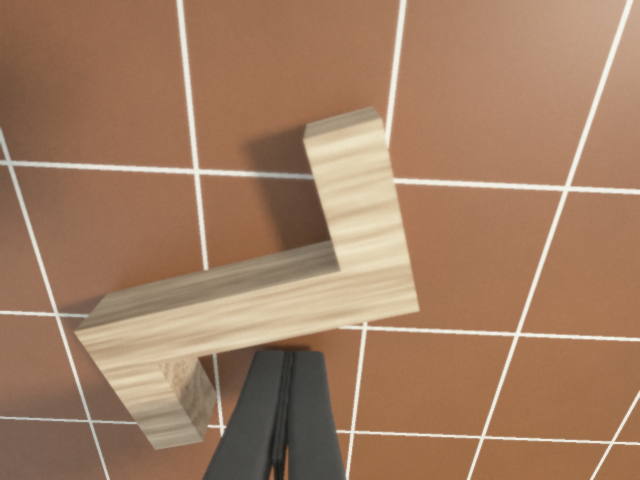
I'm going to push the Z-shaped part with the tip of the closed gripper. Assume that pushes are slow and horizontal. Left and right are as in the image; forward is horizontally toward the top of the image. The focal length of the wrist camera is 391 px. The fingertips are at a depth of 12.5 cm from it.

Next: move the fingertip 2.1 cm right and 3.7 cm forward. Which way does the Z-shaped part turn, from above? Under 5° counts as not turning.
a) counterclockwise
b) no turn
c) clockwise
a
